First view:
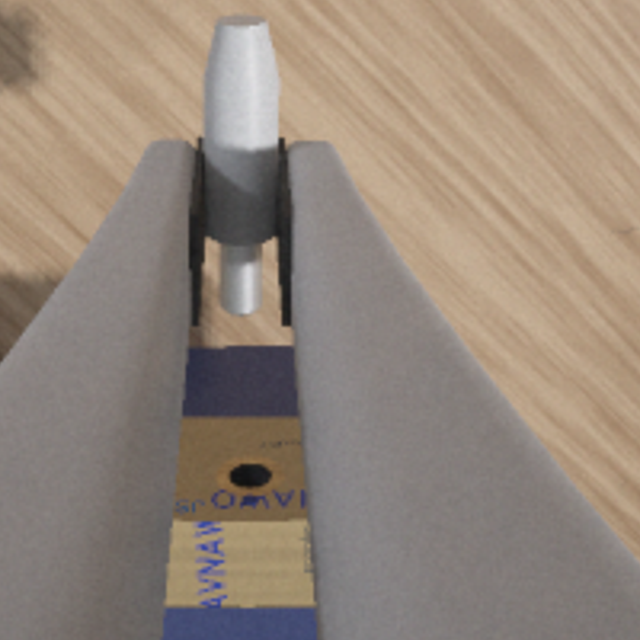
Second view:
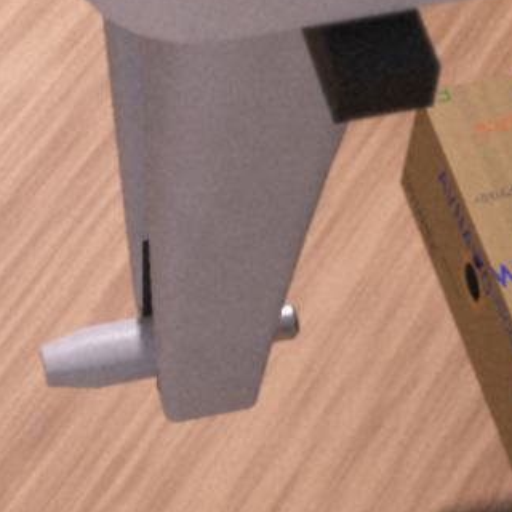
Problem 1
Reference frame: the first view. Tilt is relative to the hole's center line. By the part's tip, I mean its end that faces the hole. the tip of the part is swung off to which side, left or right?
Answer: left
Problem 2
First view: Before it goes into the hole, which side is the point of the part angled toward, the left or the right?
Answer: It's angled toward the left.
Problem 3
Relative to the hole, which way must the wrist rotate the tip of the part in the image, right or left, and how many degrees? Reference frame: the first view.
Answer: Right, 2 degrees
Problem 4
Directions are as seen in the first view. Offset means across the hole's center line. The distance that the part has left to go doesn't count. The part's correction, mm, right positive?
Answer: 0.6 mm
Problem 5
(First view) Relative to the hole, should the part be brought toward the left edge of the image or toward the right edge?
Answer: It should be brought toward the right edge.
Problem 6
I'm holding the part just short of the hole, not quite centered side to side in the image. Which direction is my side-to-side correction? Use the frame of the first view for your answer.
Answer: Rightward.
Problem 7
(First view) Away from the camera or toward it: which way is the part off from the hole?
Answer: toward
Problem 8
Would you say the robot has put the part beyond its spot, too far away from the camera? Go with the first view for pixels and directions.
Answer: No
